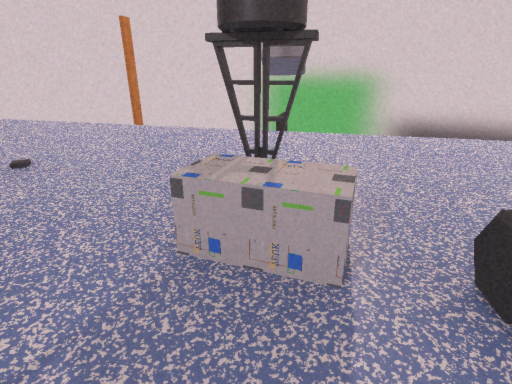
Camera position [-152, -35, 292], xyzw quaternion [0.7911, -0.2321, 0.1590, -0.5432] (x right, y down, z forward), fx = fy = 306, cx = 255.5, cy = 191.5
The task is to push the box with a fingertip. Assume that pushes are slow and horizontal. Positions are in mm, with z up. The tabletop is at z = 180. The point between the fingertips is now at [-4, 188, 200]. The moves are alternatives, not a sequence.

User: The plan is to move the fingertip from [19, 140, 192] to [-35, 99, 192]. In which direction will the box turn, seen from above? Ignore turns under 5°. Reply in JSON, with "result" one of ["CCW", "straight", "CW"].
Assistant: {"result": "CW"}

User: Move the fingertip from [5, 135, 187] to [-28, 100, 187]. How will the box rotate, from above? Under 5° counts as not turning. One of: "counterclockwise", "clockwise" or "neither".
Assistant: clockwise
